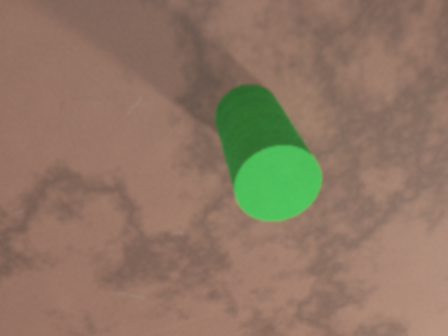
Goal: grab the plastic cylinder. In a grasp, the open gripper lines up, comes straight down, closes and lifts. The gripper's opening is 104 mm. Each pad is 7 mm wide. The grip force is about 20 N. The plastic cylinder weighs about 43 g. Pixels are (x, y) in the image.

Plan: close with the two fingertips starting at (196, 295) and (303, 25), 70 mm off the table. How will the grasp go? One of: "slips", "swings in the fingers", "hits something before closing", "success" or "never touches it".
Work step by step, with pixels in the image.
Way in: clear.
Between the pads: nothing. They close 6 mm short of it.
Answer: never touches it
